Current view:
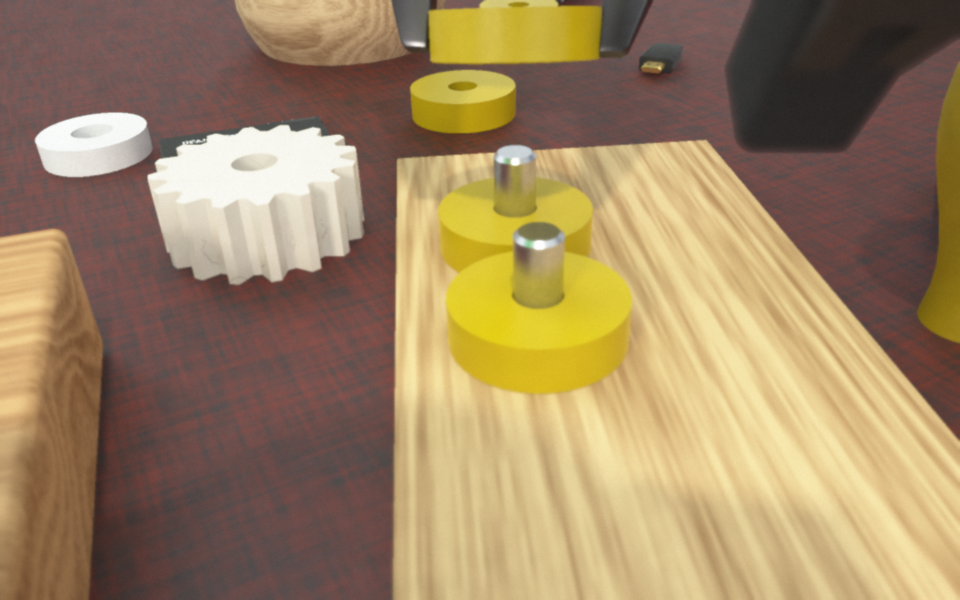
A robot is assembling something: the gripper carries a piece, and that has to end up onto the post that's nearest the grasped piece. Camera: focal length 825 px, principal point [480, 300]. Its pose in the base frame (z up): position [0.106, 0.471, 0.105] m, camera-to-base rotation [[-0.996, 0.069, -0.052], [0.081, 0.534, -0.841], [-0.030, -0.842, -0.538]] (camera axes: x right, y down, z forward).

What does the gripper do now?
Tilt the piece's back end 14° toward the camera, pivoting on its lower end. Shift the piece 1.9 mm toward the camera. Then guide it straight on.
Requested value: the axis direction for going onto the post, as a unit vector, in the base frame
[0.00, 0.00, -1.00]
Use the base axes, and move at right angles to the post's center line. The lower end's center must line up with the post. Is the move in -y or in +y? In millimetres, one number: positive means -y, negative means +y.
-1.8
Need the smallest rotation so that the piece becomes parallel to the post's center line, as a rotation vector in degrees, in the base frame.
[-14, 2, 0]
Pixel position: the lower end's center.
[515, 60]
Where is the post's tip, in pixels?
[514, 151]
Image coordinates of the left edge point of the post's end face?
[497, 152]
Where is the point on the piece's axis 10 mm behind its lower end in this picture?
[514, 13]
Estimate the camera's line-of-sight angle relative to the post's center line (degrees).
68
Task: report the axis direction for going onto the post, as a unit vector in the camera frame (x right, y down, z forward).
[0.03, 0.84, 0.54]
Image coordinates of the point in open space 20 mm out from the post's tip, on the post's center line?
[514, 68]
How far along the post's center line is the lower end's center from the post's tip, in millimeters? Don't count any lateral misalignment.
21.4 mm
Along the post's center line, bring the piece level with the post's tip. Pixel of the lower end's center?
[515, 148]
